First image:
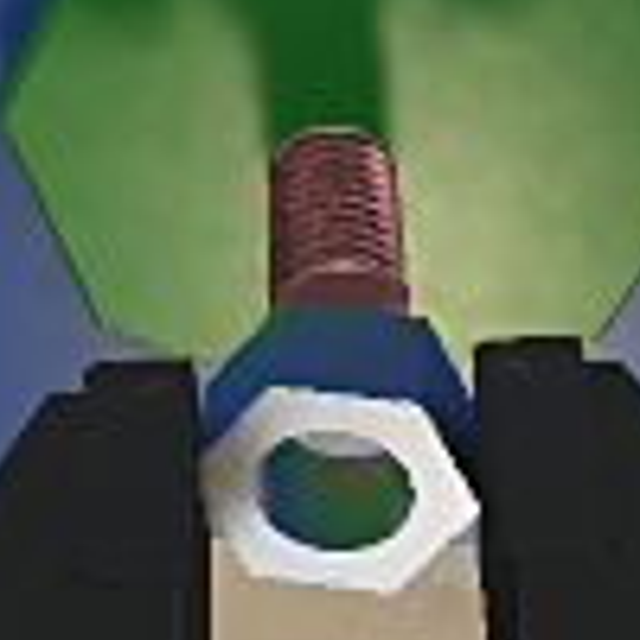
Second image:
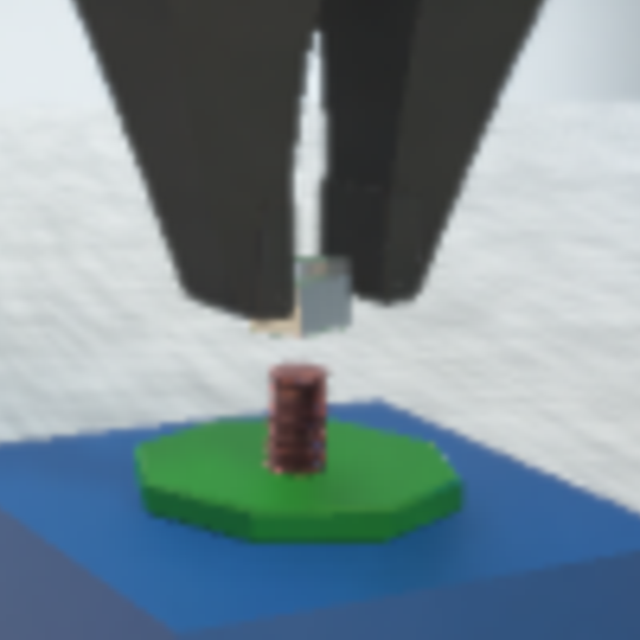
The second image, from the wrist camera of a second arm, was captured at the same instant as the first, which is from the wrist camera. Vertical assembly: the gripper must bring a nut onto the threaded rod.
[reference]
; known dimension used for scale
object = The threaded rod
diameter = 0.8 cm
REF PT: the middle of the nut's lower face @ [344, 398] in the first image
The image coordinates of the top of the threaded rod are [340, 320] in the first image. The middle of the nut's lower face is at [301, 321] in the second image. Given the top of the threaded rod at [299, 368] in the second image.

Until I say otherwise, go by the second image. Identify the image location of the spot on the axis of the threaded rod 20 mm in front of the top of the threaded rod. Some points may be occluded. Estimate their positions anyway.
[305, 214]
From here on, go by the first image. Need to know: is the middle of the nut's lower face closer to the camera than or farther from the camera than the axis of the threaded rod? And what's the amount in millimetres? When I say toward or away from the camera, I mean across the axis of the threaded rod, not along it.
Closer, 0.1 mm
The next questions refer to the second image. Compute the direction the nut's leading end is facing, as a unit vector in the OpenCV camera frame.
[0.07, 0.95, 0.31]
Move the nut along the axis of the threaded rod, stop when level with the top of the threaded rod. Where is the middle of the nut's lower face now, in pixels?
[299, 368]
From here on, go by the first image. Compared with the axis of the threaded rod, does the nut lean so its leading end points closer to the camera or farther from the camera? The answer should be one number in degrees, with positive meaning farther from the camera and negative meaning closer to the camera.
+0.4
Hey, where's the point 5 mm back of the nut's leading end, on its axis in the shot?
[336, 466]
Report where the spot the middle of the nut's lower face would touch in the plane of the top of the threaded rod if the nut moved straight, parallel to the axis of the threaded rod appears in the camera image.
[340, 319]
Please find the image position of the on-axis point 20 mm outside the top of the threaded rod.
[356, 600]
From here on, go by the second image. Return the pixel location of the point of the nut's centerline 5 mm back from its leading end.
[298, 283]
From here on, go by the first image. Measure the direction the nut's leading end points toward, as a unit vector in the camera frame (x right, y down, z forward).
[0.08, -0.44, 0.90]
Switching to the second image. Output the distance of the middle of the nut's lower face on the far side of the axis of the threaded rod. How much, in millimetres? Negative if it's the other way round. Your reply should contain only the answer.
0.0
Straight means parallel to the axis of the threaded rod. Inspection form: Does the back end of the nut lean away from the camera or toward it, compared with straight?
The back end leans 4.1° toward the camera.
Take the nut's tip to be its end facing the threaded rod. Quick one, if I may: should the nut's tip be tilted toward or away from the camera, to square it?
Toward
